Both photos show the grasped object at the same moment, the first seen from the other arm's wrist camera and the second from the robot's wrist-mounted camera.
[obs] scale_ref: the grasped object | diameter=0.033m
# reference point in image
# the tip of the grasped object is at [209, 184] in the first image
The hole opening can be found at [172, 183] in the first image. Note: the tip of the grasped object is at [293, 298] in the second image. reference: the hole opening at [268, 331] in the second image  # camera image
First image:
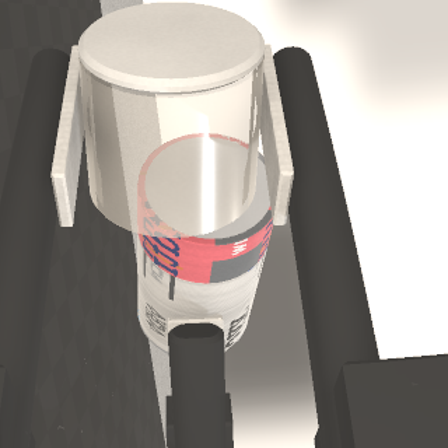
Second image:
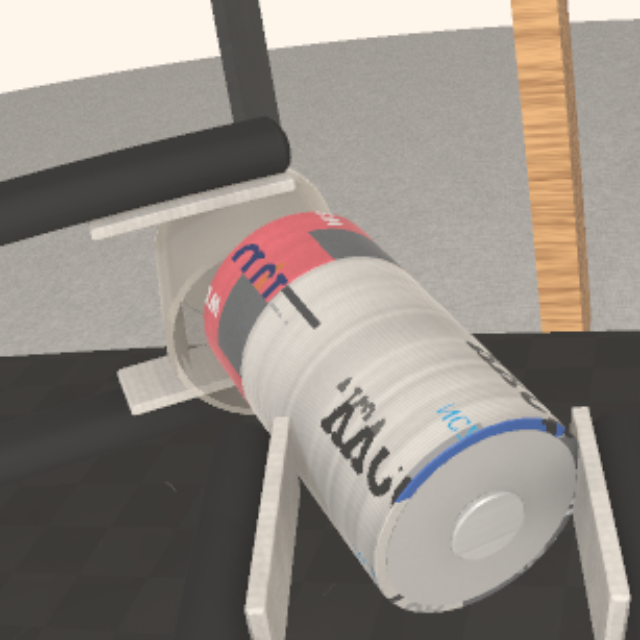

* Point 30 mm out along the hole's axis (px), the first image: [173, 279]
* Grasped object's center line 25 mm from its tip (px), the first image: [201, 244]
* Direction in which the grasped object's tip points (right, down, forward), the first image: [0.04, -0.69, -0.72]
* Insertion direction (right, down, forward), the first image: [0.00, -0.86, -0.52]
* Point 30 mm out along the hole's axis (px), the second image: [297, 433]
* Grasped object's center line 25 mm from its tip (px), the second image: [360, 376]
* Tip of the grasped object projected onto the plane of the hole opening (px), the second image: [289, 286]
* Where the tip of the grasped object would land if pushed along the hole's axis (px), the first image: [209, 170]
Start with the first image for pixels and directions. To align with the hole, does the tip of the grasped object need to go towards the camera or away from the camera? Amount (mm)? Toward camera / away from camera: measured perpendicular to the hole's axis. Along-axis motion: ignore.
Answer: 4.9 mm towards
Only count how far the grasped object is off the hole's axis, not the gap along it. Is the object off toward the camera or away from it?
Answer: away
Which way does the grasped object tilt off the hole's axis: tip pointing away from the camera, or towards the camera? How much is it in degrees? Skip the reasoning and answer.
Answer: 15° towards
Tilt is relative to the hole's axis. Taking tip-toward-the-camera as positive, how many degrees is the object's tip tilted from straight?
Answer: 15 degrees
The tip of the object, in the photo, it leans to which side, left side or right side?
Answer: right
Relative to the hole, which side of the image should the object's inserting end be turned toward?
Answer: Left
